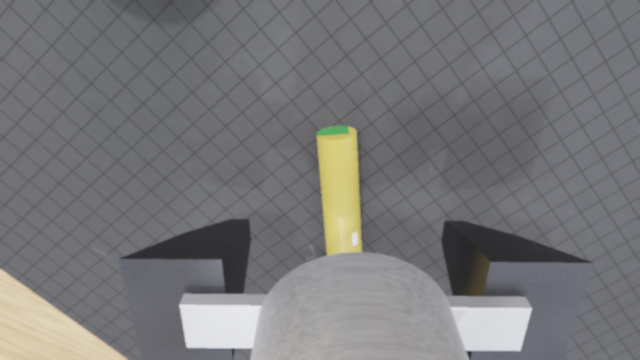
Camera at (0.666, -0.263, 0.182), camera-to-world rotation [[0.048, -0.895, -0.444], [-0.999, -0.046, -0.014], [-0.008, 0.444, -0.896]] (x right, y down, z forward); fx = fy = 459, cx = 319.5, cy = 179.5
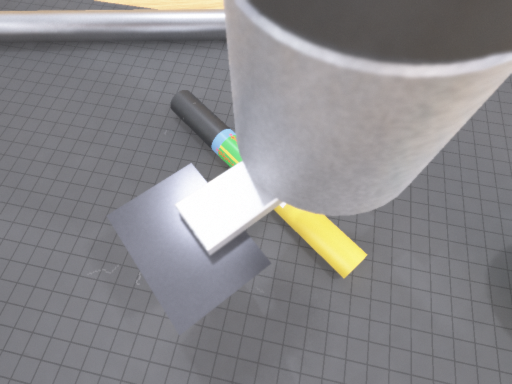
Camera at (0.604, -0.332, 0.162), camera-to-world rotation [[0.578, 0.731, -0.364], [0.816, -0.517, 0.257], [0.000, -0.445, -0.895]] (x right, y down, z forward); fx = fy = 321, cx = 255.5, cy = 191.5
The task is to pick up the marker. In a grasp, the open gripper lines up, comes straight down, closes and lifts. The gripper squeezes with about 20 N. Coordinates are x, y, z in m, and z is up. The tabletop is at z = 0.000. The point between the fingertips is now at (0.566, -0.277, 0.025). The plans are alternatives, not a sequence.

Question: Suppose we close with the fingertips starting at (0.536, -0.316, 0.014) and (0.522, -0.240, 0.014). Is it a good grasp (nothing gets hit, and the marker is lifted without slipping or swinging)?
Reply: No.

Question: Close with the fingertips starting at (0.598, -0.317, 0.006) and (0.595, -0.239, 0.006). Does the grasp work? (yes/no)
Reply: yes

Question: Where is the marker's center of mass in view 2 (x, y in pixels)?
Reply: (256, 172)

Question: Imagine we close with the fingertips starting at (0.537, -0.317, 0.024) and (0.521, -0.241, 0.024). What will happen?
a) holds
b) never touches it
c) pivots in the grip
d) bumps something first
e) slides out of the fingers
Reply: b

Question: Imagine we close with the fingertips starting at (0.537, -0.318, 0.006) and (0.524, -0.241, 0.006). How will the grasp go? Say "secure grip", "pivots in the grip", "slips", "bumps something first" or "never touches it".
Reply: secure grip

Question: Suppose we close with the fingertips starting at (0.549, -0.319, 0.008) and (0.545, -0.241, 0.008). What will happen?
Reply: It's held firmly, and lifts cleanly.

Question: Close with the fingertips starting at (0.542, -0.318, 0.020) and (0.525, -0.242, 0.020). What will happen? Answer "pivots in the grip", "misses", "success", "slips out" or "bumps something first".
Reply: misses

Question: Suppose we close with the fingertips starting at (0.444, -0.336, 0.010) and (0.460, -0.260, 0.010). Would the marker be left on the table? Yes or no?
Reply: Yes

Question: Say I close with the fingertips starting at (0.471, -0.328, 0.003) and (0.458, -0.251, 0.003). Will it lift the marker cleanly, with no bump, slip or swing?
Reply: Yes.
